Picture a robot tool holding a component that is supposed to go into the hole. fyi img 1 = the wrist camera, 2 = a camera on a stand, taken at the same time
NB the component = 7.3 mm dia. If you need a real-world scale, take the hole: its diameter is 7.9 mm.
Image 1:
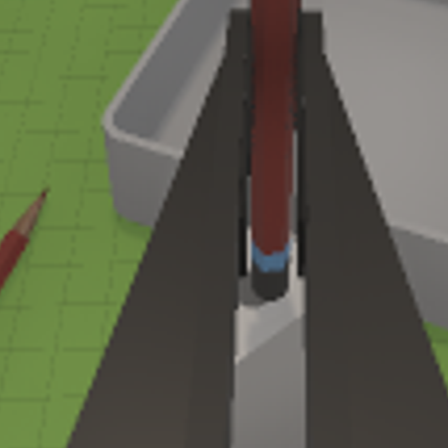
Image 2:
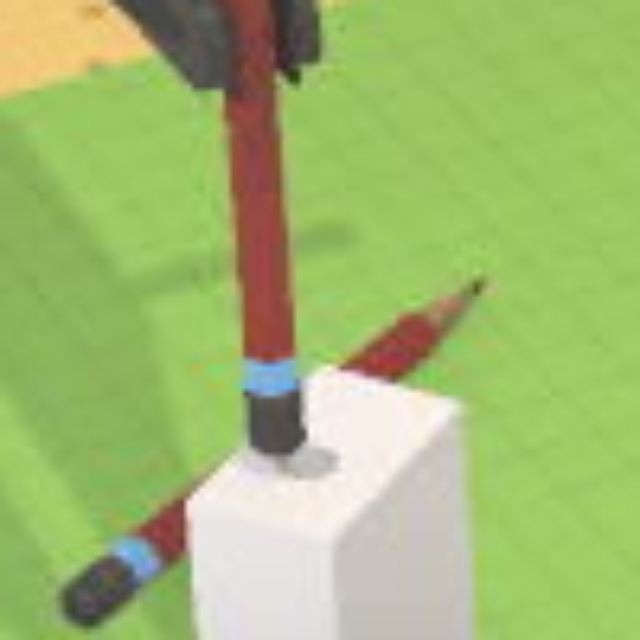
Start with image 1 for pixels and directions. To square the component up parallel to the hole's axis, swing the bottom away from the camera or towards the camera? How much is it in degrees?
0°
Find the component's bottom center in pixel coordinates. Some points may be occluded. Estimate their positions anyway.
(270, 286)
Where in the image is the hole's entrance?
(253, 288)
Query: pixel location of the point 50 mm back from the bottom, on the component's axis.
(273, 104)
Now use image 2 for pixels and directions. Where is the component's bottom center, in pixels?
(277, 445)
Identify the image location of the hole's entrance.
(307, 462)
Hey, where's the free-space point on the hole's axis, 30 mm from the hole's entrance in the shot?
(292, 264)
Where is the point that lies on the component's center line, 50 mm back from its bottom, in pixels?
(251, 107)
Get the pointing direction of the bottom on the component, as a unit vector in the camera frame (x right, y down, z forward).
[0.01, 0.82, 0.57]
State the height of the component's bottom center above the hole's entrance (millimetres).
2.9 mm
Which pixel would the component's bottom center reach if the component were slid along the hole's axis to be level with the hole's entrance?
(279, 464)
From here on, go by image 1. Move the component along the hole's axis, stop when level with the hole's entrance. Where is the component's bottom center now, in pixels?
(270, 295)
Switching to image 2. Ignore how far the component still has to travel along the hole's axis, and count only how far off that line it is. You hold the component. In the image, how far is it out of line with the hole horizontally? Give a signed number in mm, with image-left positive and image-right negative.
+3.6 mm
